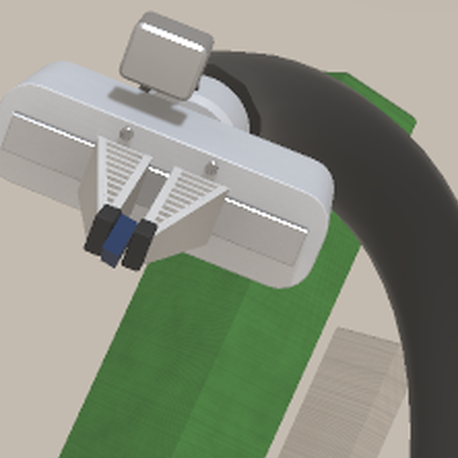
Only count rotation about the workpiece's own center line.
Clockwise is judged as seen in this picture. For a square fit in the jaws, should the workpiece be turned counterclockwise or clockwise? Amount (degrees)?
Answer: 8° counterclockwise
